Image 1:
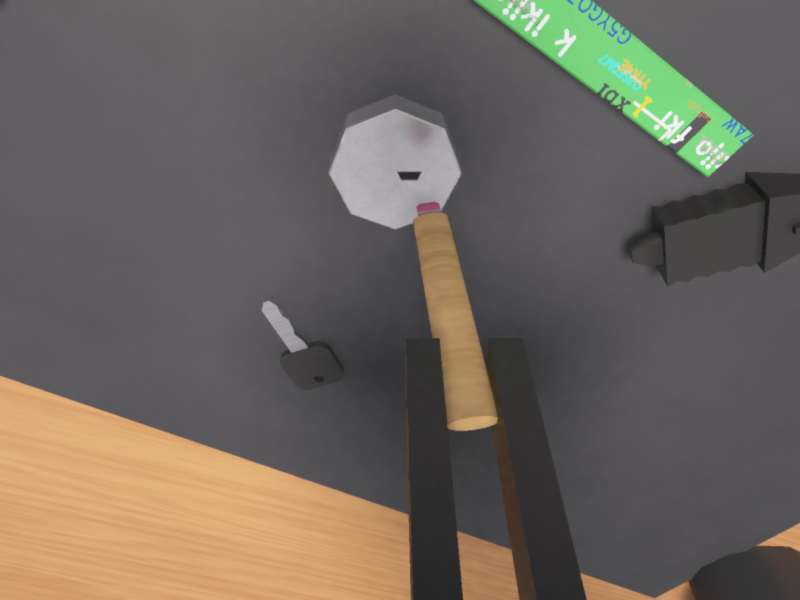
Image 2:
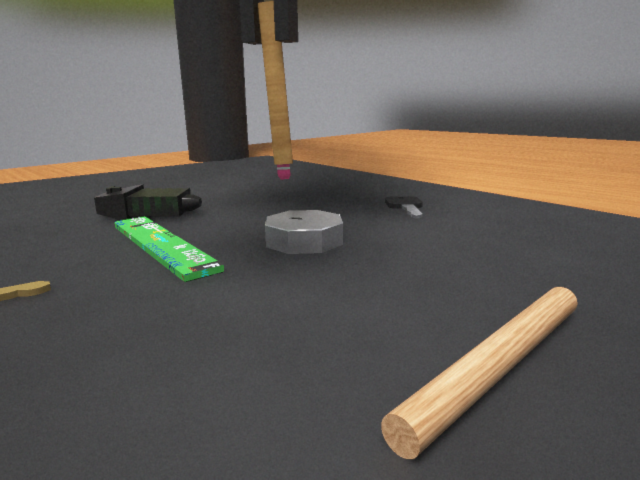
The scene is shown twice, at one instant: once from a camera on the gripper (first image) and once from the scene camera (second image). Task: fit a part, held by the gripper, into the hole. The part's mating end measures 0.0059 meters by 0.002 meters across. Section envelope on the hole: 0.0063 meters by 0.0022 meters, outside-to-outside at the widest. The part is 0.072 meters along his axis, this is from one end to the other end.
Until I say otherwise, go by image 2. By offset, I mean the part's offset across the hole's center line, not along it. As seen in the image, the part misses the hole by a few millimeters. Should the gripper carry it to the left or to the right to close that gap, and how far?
To the right, 4.4 mm
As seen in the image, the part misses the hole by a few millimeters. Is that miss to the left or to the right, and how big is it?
To the left, 4.4 mm
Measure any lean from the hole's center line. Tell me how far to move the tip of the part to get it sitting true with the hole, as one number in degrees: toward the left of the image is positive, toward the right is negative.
3°
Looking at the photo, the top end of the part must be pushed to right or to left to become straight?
right
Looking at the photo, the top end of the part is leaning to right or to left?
left
